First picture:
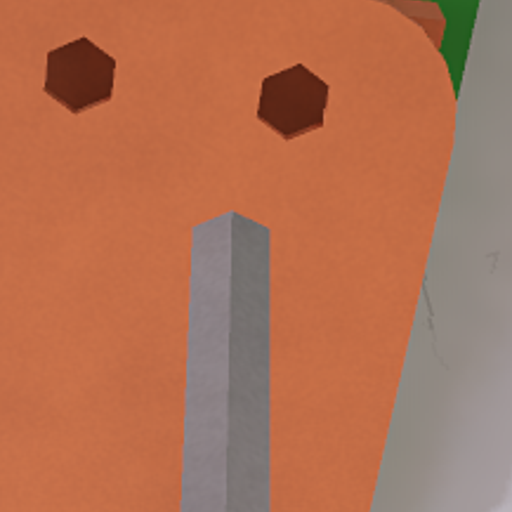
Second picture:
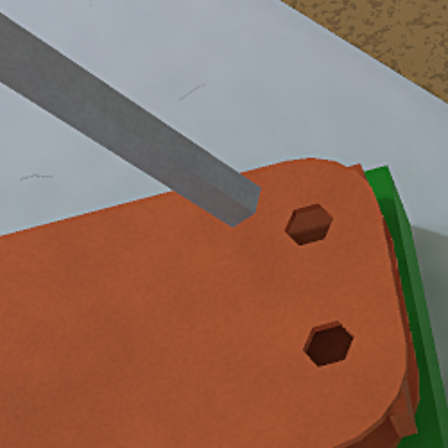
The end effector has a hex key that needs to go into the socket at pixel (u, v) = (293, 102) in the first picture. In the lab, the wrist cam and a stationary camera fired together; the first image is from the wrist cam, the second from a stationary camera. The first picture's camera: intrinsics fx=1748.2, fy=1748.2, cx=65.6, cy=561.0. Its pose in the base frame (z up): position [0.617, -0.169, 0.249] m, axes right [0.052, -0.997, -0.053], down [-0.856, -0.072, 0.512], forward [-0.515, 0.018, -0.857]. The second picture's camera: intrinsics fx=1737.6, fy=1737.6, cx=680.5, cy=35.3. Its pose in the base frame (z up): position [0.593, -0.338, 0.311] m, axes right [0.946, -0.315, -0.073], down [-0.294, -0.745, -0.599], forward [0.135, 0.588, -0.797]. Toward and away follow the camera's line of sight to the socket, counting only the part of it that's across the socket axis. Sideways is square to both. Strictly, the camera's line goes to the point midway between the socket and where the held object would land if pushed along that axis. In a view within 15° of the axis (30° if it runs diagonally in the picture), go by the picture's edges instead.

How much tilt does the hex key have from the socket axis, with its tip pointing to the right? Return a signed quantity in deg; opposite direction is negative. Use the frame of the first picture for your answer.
+5

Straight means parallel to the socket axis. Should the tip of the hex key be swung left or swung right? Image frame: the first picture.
It should be swung left.

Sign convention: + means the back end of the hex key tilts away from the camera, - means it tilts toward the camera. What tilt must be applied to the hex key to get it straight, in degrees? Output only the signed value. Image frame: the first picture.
-20

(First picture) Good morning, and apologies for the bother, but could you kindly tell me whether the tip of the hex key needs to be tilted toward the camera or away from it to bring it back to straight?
Away

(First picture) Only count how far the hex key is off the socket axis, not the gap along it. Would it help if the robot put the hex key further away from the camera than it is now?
No

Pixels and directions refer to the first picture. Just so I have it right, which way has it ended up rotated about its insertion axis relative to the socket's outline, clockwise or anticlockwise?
Anticlockwise

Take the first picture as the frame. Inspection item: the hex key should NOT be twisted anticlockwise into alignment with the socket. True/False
True
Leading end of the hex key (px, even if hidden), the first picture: (230, 241)
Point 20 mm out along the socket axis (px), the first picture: (305, 159)
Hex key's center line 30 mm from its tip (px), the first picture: (225, 475)
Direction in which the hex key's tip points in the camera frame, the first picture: [0.07, -0.78, 0.63]
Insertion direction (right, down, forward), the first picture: [0.05, -0.51, 0.86]
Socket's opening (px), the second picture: (328, 343)
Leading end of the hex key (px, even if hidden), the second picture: (240, 203)
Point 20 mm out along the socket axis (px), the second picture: (298, 285)
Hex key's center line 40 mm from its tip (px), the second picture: (62, 87)
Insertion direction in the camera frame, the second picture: [0.07, 0.60, 0.80]
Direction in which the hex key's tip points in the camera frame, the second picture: [0.40, 0.46, 0.79]
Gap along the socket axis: 35.1 mm
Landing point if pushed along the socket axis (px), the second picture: (297, 312)
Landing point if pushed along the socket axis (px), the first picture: (221, 130)

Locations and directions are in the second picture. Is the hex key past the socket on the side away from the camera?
Yes

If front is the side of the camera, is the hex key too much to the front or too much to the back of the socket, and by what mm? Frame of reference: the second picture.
Too much to the back, 8.3 mm.
